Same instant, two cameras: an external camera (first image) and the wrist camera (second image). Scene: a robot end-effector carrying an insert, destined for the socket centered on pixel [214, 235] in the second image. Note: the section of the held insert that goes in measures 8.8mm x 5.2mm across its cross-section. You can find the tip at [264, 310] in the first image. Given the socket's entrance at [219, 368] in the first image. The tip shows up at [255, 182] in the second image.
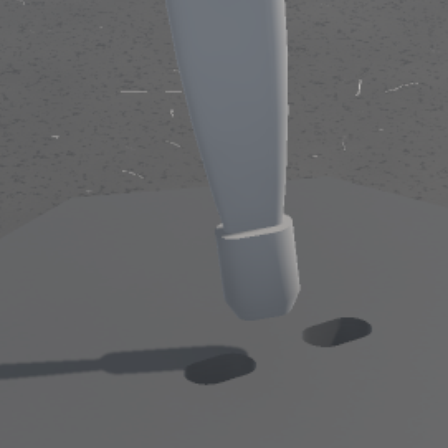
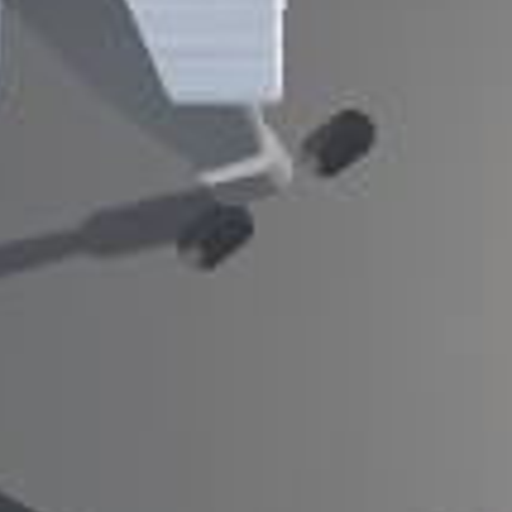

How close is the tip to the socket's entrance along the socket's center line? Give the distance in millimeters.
5.5 mm

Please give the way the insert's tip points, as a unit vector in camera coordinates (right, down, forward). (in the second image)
[0.11, 0.19, 0.98]

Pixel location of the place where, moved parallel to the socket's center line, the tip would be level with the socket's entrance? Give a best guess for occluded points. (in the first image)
[263, 352]

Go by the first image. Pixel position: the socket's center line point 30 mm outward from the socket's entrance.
[222, 130]

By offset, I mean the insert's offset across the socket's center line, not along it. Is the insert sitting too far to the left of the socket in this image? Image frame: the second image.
No

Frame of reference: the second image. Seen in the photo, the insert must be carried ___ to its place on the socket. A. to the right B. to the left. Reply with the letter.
B

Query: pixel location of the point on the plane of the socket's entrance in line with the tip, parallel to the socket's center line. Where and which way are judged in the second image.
[259, 195]

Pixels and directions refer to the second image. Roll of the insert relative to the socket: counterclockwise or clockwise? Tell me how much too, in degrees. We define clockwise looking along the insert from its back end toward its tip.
Clockwise, 25.1 degrees

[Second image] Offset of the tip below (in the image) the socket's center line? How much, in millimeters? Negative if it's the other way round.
-4.4

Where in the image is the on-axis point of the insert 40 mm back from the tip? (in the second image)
[150, 50]

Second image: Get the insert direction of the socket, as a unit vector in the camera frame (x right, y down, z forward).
[-0.02, 0.20, 0.98]

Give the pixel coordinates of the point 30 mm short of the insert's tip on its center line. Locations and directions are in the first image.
[234, 70]

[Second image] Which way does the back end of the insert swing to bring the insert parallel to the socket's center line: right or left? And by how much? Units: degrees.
Right, 7.1 degrees

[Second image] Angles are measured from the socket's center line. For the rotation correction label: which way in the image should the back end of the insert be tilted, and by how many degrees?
Right, 7.1°

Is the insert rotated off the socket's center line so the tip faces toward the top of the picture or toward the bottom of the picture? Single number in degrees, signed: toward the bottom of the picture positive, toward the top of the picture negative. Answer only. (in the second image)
-0.4

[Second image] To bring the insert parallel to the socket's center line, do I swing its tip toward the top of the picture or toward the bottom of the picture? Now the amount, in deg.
Down, 0.4 degrees

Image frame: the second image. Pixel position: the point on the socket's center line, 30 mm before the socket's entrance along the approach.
[178, 156]

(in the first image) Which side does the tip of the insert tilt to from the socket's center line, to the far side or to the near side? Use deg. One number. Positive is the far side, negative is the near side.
0.0

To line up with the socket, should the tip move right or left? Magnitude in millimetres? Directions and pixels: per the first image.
Left, 4.9 mm

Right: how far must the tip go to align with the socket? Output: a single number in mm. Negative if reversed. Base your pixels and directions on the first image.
-4.9
